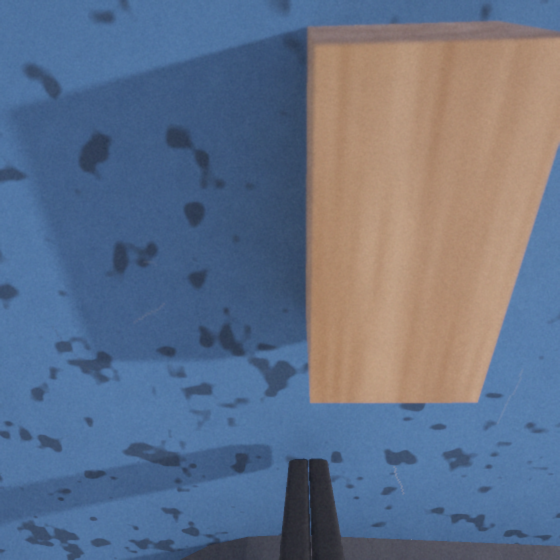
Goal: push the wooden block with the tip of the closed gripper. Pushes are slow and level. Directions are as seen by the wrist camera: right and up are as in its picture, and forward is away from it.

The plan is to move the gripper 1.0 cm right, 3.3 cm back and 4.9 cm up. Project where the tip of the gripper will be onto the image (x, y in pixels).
(363, 307)

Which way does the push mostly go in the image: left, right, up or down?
up

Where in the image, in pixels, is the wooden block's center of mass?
(397, 225)

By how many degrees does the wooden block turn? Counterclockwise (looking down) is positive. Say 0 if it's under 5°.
0
